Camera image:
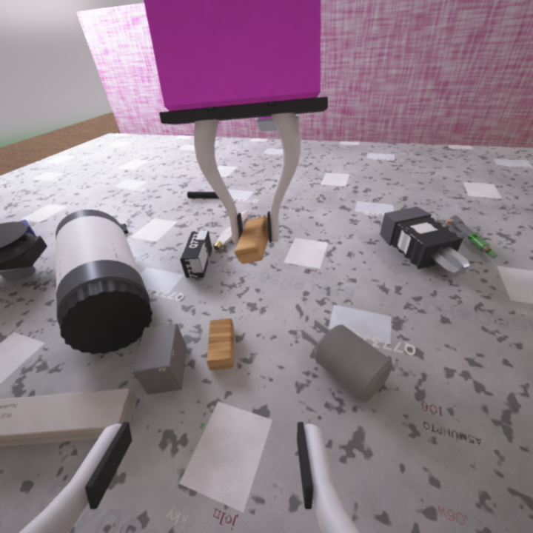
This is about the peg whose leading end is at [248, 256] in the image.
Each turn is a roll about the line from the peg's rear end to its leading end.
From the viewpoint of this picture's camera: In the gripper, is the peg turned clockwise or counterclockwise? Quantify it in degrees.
Counterclockwise, 19°
